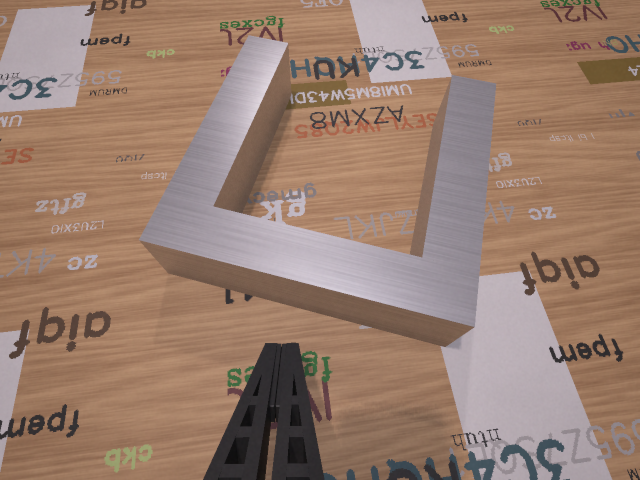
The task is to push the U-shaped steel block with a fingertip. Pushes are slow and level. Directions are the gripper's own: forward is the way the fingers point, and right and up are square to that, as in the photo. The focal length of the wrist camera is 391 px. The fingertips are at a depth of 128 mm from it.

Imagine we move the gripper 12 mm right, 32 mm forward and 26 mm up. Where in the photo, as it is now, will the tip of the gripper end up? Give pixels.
(317, 239)

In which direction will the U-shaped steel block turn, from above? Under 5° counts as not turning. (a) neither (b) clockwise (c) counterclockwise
a
